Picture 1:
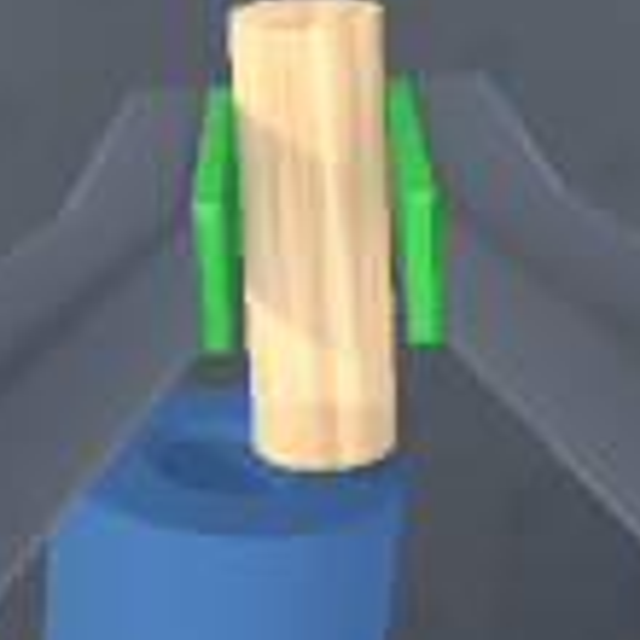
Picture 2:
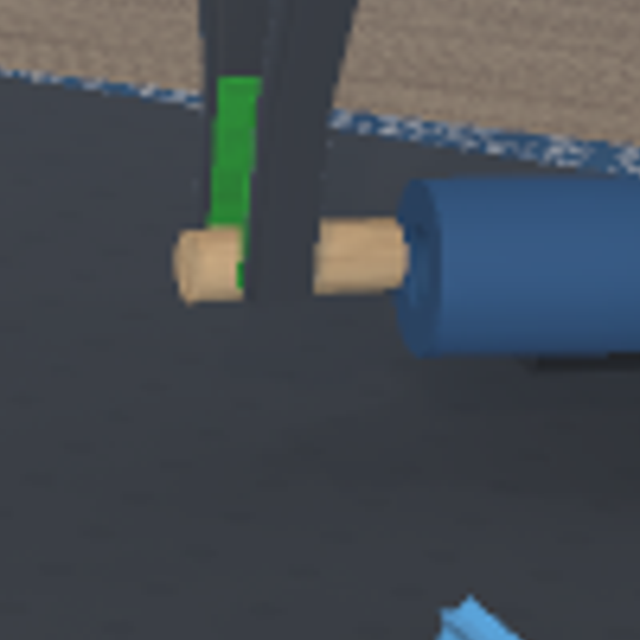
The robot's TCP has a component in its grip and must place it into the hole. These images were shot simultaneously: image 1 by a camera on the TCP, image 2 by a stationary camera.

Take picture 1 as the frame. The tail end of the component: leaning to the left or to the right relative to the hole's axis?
left
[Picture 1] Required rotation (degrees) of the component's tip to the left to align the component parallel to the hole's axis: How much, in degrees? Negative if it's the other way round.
8
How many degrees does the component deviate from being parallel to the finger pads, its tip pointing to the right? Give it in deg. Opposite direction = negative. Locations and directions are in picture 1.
0
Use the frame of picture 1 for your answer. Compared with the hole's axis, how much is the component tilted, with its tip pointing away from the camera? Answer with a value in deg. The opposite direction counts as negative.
0
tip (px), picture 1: (325, 439)
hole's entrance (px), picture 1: (229, 455)
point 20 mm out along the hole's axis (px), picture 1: (250, 206)
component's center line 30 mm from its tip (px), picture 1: (306, 52)
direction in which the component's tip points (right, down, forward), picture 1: [0.05, 0.97, 0.26]
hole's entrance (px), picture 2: (417, 267)
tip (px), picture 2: (391, 253)
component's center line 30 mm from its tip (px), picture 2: (207, 265)
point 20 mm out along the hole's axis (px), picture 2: (288, 268)
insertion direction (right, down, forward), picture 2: [0.95, 0.03, 0.30]
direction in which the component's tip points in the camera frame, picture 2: [0.90, -0.01, 0.43]
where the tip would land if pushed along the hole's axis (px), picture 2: (404, 253)
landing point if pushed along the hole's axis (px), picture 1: (322, 462)
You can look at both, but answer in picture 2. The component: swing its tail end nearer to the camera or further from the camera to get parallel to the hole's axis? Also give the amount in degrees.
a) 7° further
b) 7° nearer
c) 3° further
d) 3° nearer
a
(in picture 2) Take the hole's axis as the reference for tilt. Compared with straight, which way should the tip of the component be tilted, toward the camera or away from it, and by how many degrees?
Toward the camera, 7°
